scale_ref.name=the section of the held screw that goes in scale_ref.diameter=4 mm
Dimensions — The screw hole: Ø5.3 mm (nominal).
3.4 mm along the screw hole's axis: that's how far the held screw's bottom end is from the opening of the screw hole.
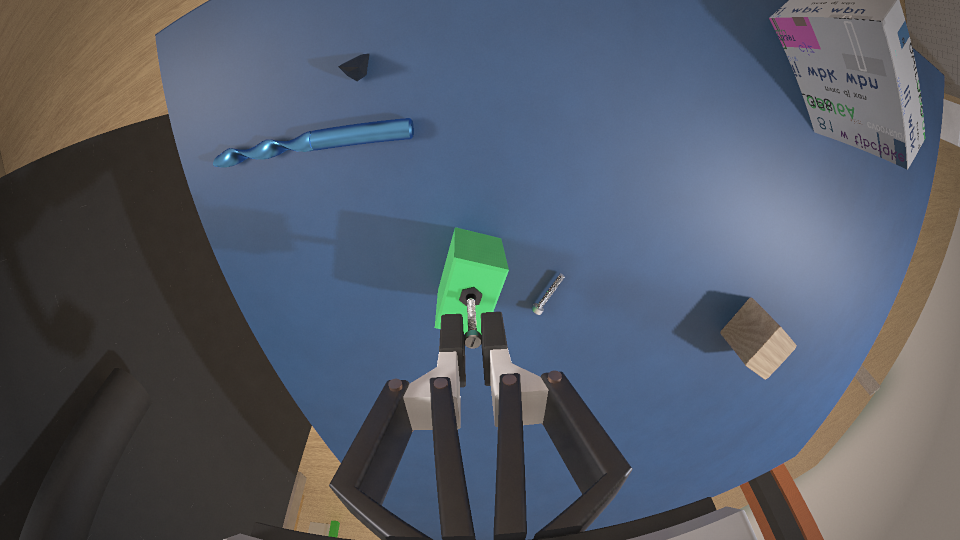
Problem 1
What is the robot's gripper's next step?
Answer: It's lined up and straight, so guide it straight in.
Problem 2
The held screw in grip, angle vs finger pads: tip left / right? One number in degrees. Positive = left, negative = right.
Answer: 0
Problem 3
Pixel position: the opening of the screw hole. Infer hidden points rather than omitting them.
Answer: [470, 297]
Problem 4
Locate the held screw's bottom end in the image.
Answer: [470, 301]
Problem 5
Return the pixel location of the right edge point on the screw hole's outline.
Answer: [476, 297]
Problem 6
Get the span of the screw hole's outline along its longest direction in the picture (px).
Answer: 11 px
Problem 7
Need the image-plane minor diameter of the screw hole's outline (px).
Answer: 9 px
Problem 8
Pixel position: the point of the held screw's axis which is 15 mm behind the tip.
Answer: [471, 320]
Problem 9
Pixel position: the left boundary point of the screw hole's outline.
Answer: [465, 298]
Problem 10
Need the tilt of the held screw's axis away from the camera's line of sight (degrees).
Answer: 35 degrees
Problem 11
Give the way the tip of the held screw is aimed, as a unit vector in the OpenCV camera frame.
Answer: [-0.05, -0.49, 0.87]
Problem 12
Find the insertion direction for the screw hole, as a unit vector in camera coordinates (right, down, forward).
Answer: [-0.05, -0.49, 0.87]
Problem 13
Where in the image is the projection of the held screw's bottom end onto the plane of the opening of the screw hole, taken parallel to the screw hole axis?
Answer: [470, 297]
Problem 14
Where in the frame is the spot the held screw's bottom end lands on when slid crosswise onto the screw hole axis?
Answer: [471, 301]
